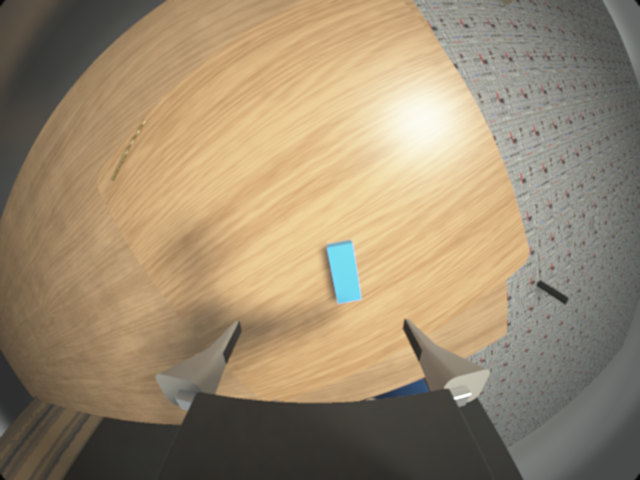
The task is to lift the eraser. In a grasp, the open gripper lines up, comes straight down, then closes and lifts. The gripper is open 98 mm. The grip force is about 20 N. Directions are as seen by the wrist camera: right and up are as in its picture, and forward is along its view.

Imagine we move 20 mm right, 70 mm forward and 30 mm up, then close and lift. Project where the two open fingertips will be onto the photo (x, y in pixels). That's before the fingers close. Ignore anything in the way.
[286, 265] and [400, 263]

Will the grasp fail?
No.

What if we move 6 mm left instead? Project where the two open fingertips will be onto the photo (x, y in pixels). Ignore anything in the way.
[231, 325] and [393, 324]

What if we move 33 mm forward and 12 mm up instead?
[253, 295] and [389, 293]
